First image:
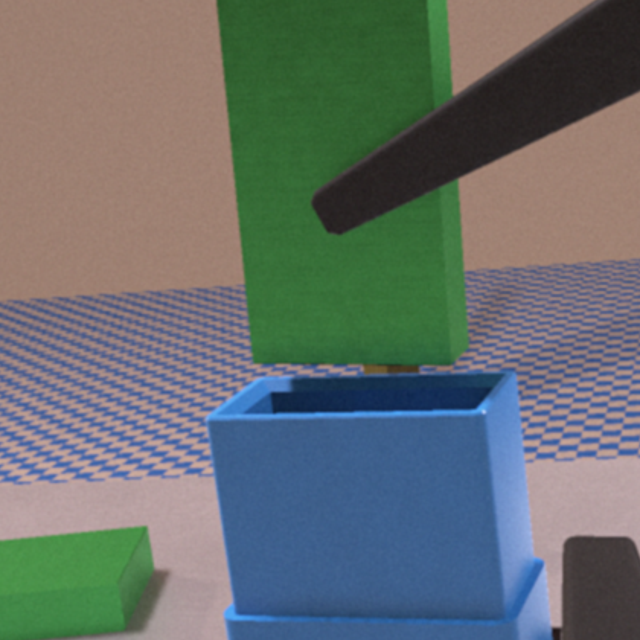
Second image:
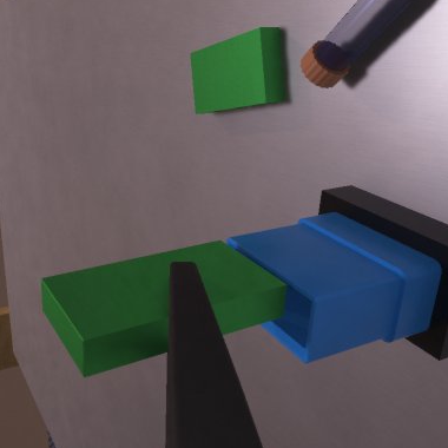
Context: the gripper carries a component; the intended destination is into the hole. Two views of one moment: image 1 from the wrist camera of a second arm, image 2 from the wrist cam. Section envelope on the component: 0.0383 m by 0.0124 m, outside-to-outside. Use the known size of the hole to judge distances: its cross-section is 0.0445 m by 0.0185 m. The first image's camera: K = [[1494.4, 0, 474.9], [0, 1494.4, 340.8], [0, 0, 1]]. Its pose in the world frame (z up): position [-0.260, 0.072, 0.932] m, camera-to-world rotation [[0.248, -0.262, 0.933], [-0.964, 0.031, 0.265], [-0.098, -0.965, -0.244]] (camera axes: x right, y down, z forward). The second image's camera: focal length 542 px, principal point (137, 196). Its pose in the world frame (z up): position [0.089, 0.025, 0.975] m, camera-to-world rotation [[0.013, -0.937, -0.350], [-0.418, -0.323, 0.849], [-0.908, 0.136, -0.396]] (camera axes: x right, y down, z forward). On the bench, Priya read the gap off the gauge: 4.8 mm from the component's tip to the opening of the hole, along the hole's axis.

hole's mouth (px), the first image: (362, 393)
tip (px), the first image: (361, 356)
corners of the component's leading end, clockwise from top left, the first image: (252, 364), (277, 347), (469, 348), (451, 366)
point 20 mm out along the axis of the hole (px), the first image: (349, 286)
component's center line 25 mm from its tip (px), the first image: (350, 223)
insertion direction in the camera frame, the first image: [0.10, 0.96, 0.24]
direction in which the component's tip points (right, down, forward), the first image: [0.06, 0.97, 0.25]
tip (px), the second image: (250, 275)
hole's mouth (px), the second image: (263, 295)
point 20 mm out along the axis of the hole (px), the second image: (217, 307)
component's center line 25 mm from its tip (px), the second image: (191, 290)
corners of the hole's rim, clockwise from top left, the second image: (230, 248), (307, 303), (300, 350), (227, 289)
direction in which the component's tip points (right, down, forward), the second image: [0.89, -0.14, 0.43]
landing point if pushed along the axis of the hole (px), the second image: (261, 273)
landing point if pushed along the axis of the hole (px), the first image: (364, 381)

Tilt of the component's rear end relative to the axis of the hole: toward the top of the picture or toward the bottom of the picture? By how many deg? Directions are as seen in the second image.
1 degree down

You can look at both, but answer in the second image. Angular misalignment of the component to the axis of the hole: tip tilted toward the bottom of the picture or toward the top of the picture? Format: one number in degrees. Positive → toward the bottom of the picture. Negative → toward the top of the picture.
-1

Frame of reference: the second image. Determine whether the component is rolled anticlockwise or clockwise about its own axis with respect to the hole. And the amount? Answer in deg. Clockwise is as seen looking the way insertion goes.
0 degrees

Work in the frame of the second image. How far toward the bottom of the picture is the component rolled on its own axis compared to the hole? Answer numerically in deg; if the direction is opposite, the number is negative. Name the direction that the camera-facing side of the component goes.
0

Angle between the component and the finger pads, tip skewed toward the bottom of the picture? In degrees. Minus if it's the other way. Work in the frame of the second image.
0

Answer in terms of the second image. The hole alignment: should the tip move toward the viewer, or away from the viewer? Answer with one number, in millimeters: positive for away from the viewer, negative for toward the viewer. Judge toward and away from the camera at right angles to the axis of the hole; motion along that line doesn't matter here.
2.7

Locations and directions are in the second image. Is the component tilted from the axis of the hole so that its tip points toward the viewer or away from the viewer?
away

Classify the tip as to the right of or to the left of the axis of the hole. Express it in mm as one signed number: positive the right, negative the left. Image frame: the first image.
0.5
